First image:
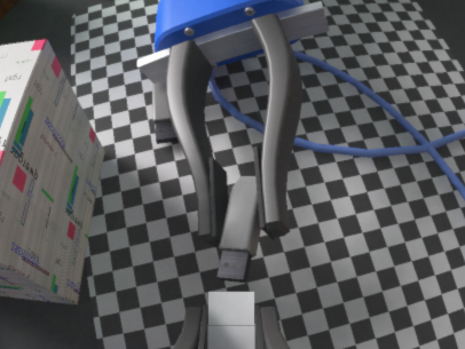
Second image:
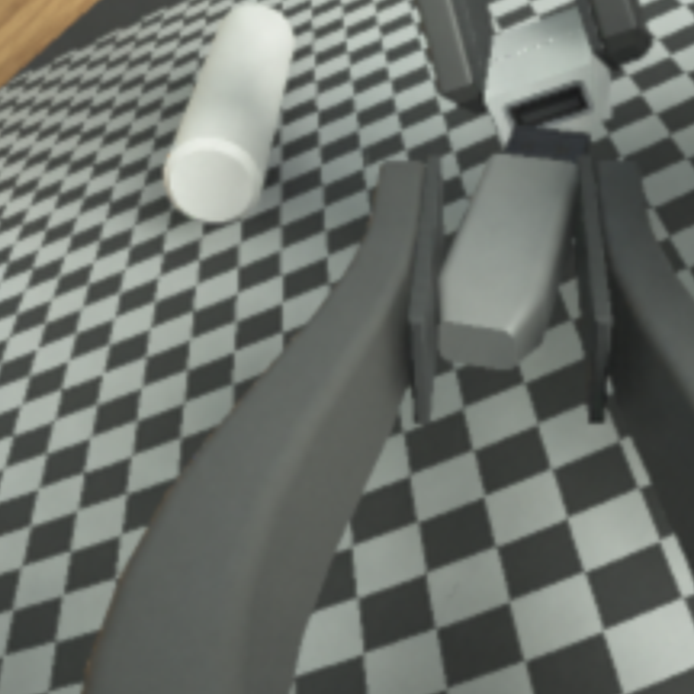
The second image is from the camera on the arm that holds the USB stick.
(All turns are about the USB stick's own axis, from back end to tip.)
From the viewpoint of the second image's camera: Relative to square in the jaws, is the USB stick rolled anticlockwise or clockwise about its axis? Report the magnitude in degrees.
1° anticlockwise

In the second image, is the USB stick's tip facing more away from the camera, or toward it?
Away
